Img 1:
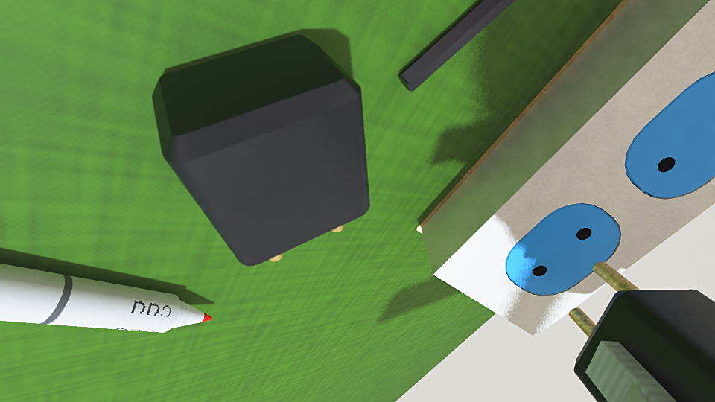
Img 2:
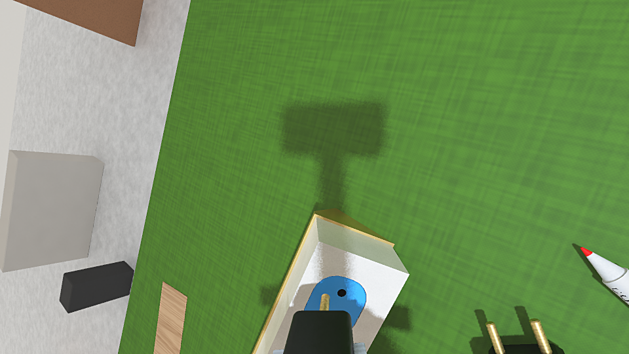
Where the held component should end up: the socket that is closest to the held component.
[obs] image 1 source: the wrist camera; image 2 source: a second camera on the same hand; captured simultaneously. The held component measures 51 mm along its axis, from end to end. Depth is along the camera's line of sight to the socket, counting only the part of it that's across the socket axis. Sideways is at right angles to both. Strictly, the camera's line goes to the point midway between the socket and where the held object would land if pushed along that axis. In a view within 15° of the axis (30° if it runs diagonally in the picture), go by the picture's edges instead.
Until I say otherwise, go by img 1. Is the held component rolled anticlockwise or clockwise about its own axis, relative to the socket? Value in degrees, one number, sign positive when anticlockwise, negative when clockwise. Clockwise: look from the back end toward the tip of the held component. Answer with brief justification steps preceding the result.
Across its tip, its midline runs from (571, 316) to (601, 260)
Matched to the socket, that would run from (558, 313) to (614, 264)
So it's rolled about 29° anticlockwise
Answer: +29

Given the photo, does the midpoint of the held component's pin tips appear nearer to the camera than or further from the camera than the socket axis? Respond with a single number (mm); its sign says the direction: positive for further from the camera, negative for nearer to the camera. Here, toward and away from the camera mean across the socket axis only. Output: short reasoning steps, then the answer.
Img 1: tip at (585, 289), socket at (561, 253)
Img 2: tip at (327, 313), socket at (334, 307)
Let g be the gap along the axis, d the offset away from img 1's camera, and s the offset to the right in img 1
s ≈ -1.9 mm
In img 1 it looks 12.8 mm out along the axis: 0.7 g + 0.72 d + 0.01 s = 12.8
In img 2 it looks 2.3 mm out along the axis: 0.63 g - 0.52 d + 0.58 s = 2.3
Solving: g = 11.1 mm, d = 7.0 mm
Answer: +7.0

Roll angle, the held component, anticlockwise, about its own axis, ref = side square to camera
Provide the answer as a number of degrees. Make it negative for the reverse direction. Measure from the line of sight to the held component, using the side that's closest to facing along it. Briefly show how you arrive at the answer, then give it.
Across its tip, its midline runs from (571, 316) to (601, 260)
Square to the camera, that would run from (555, 311) to (617, 266)
So it's rolled about 36° anticlockwise
Answer: +36

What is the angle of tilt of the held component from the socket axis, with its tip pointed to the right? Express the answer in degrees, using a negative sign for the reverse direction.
-5

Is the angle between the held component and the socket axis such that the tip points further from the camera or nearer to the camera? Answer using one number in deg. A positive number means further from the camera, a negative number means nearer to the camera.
-7

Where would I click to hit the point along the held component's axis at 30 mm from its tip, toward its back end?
(677, 376)

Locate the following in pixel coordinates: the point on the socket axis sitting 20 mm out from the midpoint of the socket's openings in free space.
(597, 292)

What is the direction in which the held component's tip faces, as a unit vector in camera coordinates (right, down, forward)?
[-0.12, -0.45, 0.88]

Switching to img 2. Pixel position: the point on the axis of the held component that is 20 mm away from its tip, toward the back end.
(324, 345)

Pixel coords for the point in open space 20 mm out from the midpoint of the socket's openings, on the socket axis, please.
(339, 335)

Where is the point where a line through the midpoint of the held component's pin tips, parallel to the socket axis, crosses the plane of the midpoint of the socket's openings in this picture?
(325, 298)

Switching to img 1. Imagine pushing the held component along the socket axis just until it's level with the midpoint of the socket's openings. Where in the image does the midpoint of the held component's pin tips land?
(566, 268)
